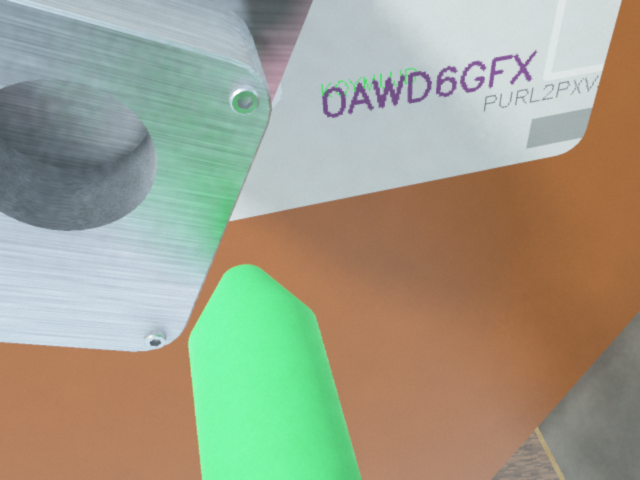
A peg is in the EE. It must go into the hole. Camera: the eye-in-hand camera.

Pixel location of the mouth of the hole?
(62, 162)
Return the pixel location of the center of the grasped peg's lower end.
(243, 279)
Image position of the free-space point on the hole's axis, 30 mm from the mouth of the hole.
(44, 308)
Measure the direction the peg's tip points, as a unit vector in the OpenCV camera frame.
[-0.23, -0.70, 0.67]
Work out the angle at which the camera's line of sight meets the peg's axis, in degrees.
49
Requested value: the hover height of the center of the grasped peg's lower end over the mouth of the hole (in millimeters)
1.4
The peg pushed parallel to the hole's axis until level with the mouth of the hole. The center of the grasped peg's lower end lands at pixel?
(242, 274)
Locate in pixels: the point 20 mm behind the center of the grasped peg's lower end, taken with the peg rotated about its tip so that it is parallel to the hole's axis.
(258, 363)
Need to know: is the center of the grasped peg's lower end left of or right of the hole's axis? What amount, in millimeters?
28.7 mm right
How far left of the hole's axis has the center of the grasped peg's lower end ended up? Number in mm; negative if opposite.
-28.7
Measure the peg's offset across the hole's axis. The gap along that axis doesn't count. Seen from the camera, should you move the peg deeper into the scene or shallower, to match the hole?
Shallower
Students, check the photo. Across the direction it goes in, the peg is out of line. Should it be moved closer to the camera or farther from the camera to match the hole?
Closer
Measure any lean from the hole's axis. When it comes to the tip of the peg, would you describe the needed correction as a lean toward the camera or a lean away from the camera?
Away
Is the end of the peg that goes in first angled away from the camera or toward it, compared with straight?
toward
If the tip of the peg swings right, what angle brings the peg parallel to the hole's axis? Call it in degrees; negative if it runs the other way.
1
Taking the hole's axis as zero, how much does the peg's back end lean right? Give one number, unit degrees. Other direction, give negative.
1
